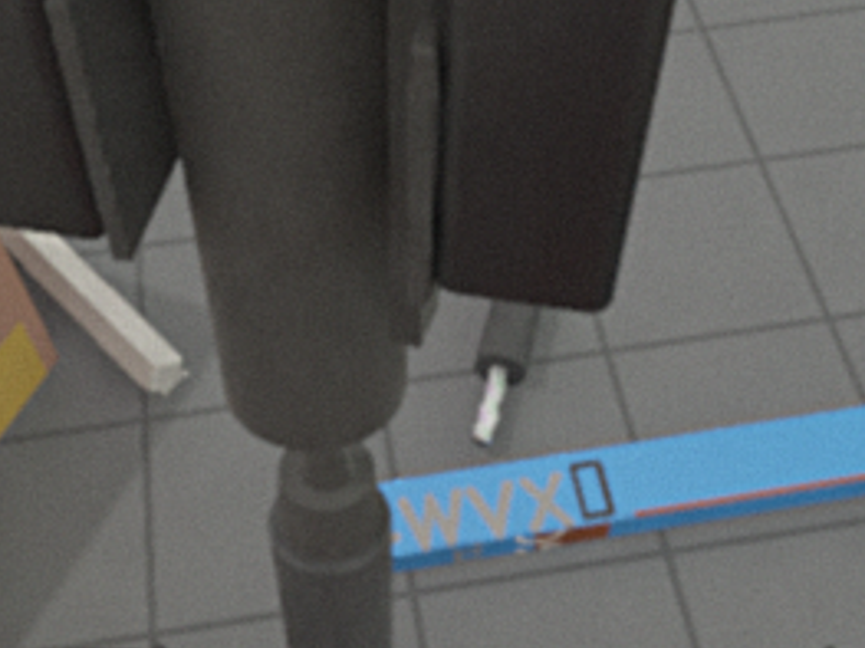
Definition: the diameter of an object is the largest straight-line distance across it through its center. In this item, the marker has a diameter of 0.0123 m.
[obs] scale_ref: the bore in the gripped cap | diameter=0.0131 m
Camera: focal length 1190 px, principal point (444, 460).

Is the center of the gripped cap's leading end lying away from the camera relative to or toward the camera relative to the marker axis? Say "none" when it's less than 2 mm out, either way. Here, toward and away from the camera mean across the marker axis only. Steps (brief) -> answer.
Leading end at (316, 380), marker at (323, 434)
Gap along the axis ≈ 20.8 mm
Pushed straight on, it lands at (327, 508)
Its miss has a component of 73.7 px toward the camera
Scale that way ≈ 7.64 px/mm
Offset = 73.7 / 7.64 = 9.6 mm
Answer: toward
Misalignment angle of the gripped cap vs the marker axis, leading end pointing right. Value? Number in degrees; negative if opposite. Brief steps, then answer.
Leading end at (316, 380)
30 mm back along its center line: (292, 104)
If it were straight, that would be at (292, 103)
The difference has a component of 0.4 px left
At about 14.47 px/mm, that's 0.4 / 14.47 = 0.0 mm
Its rear end leans asin(0.0 / 30) = 0° that way
Answer: 0
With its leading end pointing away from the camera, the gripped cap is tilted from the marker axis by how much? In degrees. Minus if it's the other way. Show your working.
If it were straight, the gripped cap would be seen about 40° from end-on
It's seen about 40° from end-on
Its rear end leans 40 - 40 = 0°
Answer: 0
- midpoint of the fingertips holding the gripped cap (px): (306, 180)
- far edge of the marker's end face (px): (322, 421)
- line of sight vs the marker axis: 37 degrees
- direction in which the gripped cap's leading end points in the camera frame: [-0.03, 0.58, 0.81]
